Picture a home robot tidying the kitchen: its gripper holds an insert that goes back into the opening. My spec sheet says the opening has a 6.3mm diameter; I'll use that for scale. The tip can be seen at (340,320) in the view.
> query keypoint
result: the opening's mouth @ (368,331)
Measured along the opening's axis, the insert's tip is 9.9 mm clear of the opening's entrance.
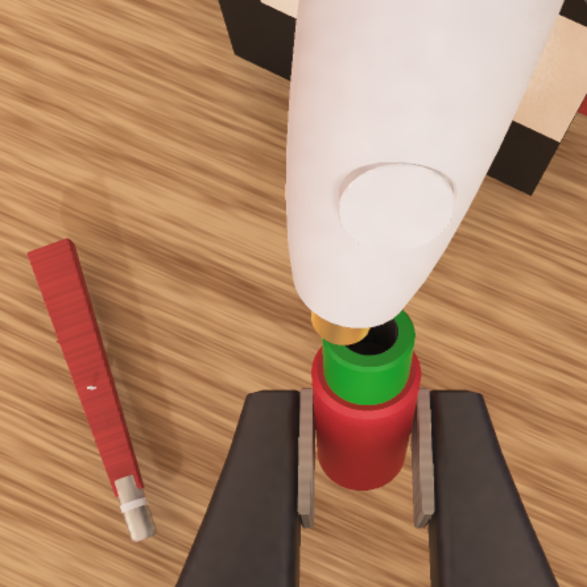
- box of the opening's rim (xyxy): [340, 308, 397, 354]
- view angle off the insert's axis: 36 degrees
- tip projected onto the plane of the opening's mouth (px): (340,380)
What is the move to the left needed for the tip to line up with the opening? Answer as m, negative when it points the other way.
-0.0028
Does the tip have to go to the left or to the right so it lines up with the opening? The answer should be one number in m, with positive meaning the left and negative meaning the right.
-0.0028
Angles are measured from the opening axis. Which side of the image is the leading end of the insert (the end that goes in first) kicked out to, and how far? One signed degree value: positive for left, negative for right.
9°
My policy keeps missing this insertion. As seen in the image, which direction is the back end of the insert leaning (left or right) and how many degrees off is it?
Right, 9 degrees
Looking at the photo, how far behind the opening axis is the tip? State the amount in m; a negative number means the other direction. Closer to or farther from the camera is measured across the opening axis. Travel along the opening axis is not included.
-0.0066
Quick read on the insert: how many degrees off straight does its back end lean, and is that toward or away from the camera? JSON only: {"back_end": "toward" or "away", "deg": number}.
{"back_end": "toward", "deg": 3}
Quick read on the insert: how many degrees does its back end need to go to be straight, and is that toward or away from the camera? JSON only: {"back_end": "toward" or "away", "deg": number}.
{"back_end": "away", "deg": 3}
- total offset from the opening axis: 0.0072 m
